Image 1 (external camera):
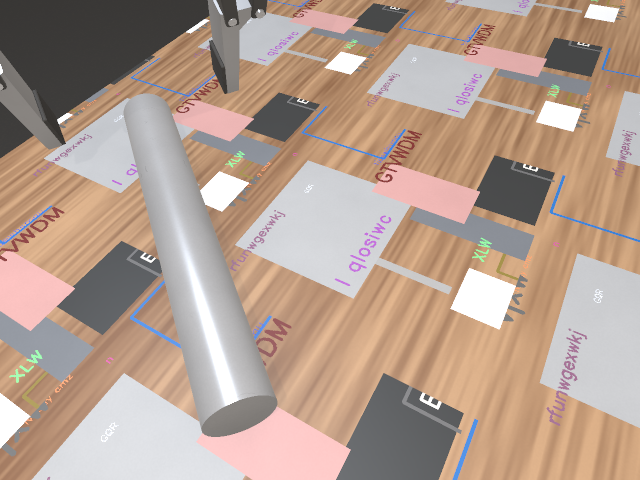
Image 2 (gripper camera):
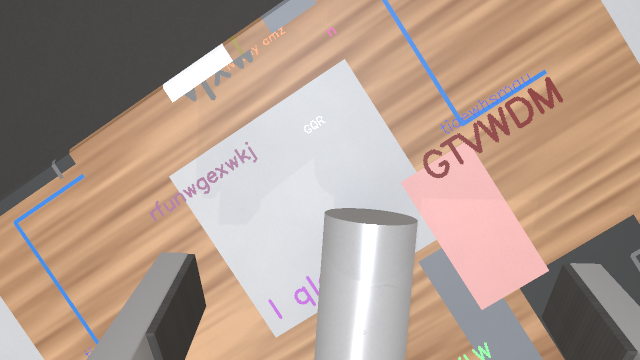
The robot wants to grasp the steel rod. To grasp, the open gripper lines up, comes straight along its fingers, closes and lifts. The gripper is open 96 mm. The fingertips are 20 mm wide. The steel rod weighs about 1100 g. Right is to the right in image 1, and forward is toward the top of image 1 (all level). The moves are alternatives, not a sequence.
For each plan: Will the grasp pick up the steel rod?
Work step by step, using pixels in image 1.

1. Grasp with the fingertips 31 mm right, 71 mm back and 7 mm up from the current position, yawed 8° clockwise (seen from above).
Open fingertips: (63, 200) and (259, 150)
Their height above the table: 38 mm
Way in: clear.
Between the pads: nothing. They close 5 mm short of it.
Answer: No

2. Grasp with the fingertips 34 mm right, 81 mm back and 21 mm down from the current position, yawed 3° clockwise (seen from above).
Open fingertips: (89, 259) and (268, 197)
Their height above the table: 10 mm
Way in: clear.
The fingers overlap it by 25 mm from their tips.
Width at the pads: 28 mm
Once gripped, the pads press on it head-on.
Weight: about 1100 g
Center of mass: (181, 224)
The pads can hold that.
Answer: Yes

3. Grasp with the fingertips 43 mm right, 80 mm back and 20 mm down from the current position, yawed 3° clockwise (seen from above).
Open fingertips: (107, 255) and (286, 193)
Their height above the table: 12 mm
Way in: clear.
The fingers overlap it by 23 mm from their tips.
Width at the pads: 28 mm
Once gripped, the pads press on it head-on.
Weight: about 1100 g
Center of mass: (181, 224)
The pads can hold that.
Answer: Yes

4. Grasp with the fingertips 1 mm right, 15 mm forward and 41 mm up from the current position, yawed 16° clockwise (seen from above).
Open fingertips: (35, 38) and (211, 13)
Their height above the table: 73 mm
Way in: clear.
Between the pads: nothing. They close 93 mm to the side of it.
Answer: No
